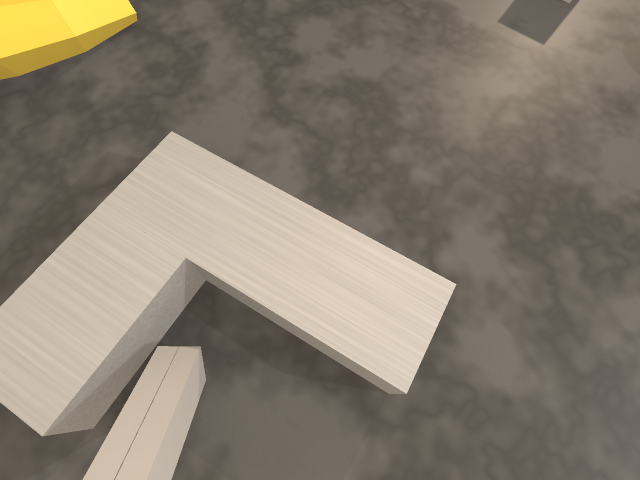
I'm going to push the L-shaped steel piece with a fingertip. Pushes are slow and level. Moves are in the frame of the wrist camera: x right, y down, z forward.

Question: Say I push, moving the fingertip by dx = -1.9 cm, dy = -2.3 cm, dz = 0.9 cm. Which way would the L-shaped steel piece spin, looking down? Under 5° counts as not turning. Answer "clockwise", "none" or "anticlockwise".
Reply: clockwise

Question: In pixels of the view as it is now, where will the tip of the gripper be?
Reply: (133, 271)

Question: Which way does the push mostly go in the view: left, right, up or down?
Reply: up

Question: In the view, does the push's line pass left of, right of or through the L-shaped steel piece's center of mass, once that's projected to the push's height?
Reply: Left of it

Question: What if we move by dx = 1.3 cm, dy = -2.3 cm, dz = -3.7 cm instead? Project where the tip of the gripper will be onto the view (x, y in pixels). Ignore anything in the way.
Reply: (176, 297)
